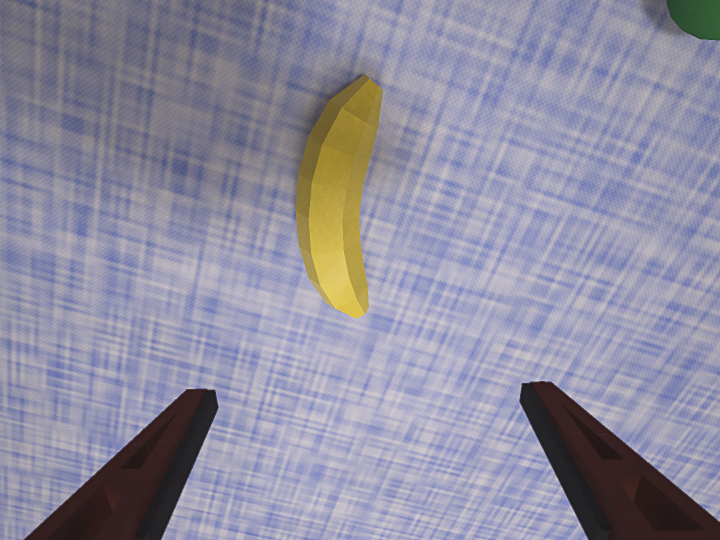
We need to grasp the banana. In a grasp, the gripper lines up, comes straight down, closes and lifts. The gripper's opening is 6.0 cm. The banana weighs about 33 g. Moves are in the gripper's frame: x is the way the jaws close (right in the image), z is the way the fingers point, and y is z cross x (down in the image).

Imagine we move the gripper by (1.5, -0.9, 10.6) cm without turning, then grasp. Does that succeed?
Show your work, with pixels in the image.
Open fingertips: (326, 209) and (471, 206)
Their height above the table: 1.1 cm
Way in: a finger hits the banana at (323, 220).
Answer: No

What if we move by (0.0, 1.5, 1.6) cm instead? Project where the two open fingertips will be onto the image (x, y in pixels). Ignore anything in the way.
(246, 402) and (490, 397)

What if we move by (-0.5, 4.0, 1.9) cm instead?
(241, 468) and (460, 463)

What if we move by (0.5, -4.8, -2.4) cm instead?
(123, 179) and (703, 163)

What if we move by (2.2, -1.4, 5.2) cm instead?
(336, 240) and (540, 235)

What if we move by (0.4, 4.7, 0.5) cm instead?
(269, 533) and (508, 529)
